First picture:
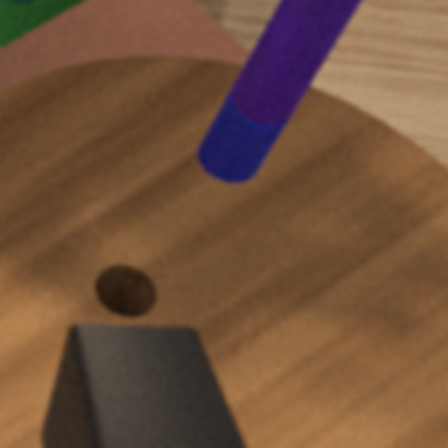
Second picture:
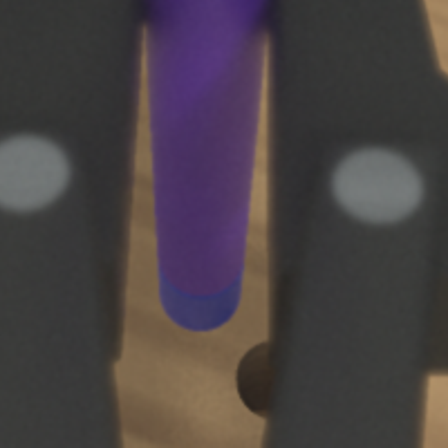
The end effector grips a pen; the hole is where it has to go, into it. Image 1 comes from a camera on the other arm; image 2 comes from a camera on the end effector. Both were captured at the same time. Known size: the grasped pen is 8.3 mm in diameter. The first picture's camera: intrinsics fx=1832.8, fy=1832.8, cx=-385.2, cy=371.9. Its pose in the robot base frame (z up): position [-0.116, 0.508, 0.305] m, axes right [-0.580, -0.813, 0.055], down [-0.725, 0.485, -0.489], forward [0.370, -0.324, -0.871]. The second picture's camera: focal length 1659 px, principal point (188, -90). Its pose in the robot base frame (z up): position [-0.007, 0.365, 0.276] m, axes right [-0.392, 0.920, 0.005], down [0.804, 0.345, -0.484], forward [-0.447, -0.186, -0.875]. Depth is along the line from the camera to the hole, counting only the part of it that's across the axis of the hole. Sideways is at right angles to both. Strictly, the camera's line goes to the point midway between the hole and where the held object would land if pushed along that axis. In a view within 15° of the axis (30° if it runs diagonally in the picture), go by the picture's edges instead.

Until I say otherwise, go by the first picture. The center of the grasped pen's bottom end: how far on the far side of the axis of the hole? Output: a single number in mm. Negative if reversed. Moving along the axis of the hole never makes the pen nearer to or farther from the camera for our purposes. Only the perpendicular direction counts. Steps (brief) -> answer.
The first picture: lower end at (225, 162), hole at (125, 290)
The second picture: lower end at (200, 293), hole at (275, 379)
Let g be the gap along the axis, d the offset away from the first picture's camera, and s the offset to the right in the first picture
s ≈ 3.0 mm
In the first picture it looks 21.1 mm out along the axis: 0.6 g + 0.8 d - 0.01 s = 21.1
In the second picture it looks -9.3 mm across the axis (right is positive): -0.97 d - 0.22 s = -9.3
Solving: g = 23.3 mm, d = 8.9 mm
Final answer: 8.9

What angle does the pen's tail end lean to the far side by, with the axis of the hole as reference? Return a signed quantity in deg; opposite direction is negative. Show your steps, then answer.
If it were straight, the pen would be seen about 41° from end-on
It's seen about 42° from end-on
Its tail end leans 42 - 41 = 1° to the far side, so its lower end points to the near side
Final answer: 1

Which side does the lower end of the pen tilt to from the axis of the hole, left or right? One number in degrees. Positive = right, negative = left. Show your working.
Lower end at (225, 162)
20 mm back along its center line: (281, 67)
If it were straight, that would be at (281, 67)
The difference has a component of 0.0 px left
At about 8.26 px/mm, that's 0.0 / 8.26 = 0.0 mm
Its tail end leans asin(0.0 / 20) = 0° that way
Final answer: 0

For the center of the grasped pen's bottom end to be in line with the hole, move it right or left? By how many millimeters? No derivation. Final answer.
3.0 mm left
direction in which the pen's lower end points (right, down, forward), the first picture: [-0.06, 0.49, 0.87]
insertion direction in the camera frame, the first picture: [-0.06, 0.49, 0.87]
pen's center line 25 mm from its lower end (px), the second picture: (201, 213)
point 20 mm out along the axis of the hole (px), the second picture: (285, 333)
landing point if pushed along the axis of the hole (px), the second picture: (197, 352)
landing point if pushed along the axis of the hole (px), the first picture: (169, 258)

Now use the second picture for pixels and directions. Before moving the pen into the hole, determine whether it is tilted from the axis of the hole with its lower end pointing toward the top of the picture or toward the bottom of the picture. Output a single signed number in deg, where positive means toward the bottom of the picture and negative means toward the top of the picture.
0
